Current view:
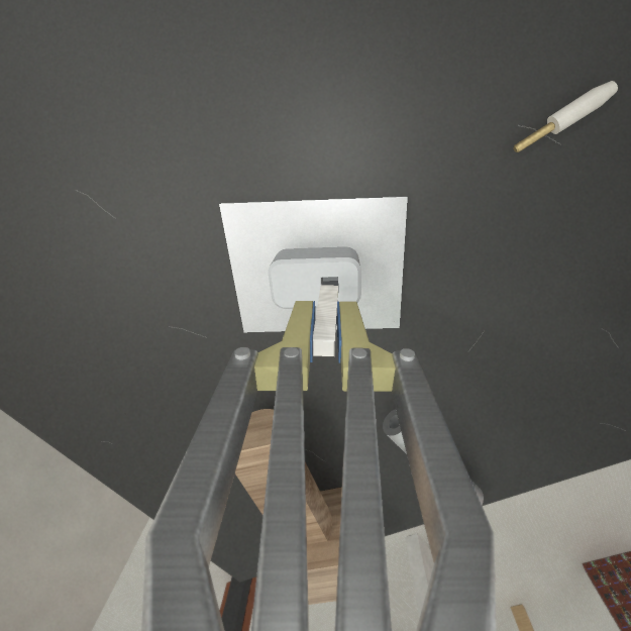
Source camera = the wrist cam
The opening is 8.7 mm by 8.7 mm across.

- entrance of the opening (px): (329, 285)
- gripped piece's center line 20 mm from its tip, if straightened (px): (328, 311)
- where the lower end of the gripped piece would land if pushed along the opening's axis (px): (329, 284)
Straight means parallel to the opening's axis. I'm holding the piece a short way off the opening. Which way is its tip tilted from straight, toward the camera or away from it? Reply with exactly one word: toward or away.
toward
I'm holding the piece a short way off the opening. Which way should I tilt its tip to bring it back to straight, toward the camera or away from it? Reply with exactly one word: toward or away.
away
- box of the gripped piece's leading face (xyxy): [321, 285, 337, 299]
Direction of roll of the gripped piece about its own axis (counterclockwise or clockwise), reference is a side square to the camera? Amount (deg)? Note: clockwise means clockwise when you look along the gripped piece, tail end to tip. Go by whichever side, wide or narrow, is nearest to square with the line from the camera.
counterclockwise, 4.4°
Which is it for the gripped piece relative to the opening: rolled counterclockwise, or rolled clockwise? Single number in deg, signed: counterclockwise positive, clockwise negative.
-3.5
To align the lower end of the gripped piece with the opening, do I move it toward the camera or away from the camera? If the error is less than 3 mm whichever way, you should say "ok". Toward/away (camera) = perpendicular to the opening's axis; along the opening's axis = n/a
ok
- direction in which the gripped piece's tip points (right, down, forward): [0.04, -0.58, 0.81]
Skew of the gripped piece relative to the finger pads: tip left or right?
right
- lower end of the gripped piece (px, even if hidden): (329, 292)
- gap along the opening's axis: 10 mm
